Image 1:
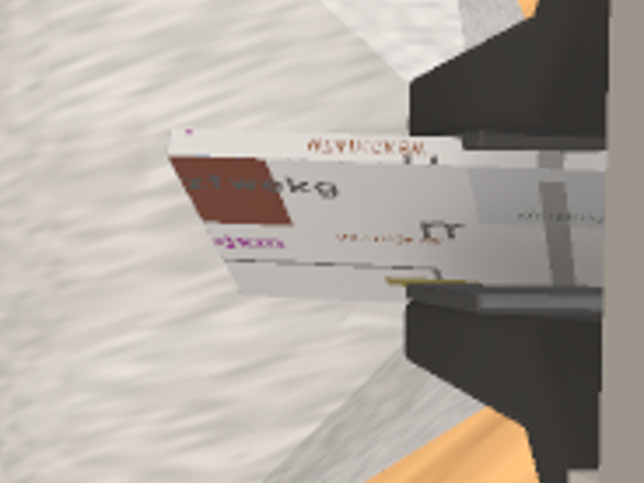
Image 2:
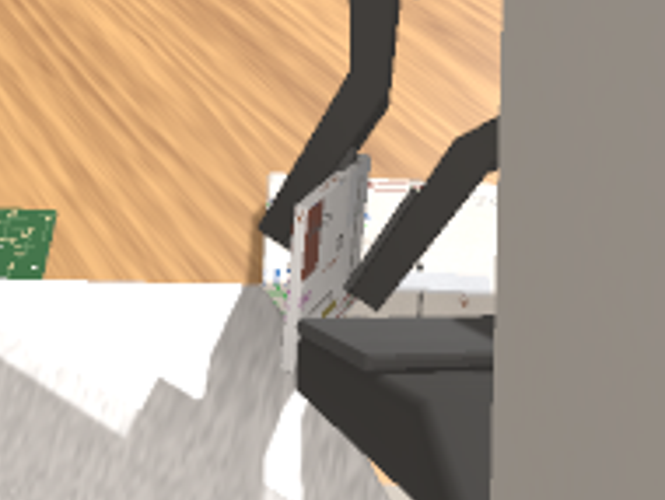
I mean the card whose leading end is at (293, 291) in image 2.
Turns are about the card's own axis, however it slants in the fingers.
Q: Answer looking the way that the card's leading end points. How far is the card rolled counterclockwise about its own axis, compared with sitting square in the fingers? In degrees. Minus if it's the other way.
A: -26
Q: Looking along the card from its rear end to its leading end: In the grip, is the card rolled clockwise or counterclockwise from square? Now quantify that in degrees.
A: clockwise, 26 deg
